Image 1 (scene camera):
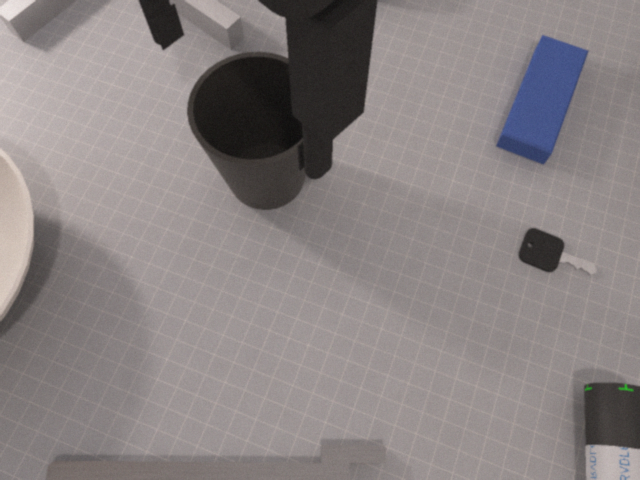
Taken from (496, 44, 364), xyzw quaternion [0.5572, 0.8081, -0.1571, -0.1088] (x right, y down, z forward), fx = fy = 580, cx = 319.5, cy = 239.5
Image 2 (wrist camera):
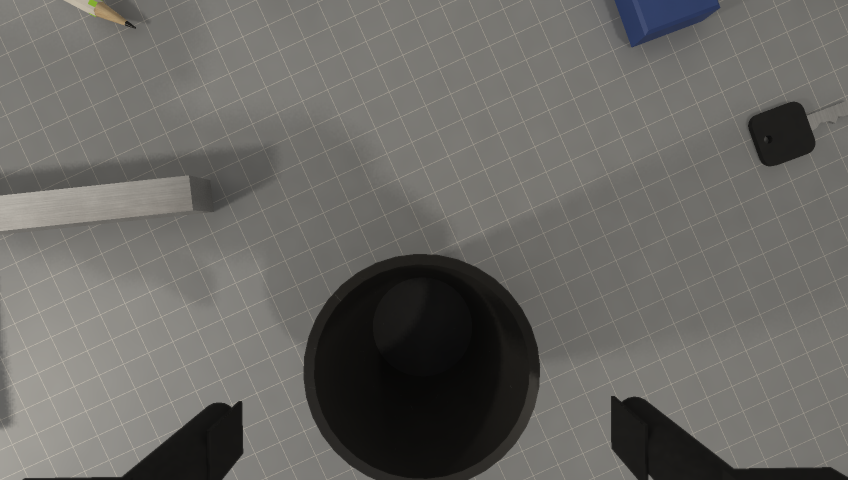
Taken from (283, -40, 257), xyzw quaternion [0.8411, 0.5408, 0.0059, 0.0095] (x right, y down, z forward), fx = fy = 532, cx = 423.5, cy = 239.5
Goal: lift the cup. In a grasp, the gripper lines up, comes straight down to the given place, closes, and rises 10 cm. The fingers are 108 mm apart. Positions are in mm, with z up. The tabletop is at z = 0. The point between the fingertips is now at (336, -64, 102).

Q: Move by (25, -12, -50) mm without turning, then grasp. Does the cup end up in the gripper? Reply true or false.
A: false

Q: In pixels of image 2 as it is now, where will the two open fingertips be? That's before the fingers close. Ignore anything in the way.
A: (286, 448) and (564, 444)

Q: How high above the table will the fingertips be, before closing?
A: 52 mm
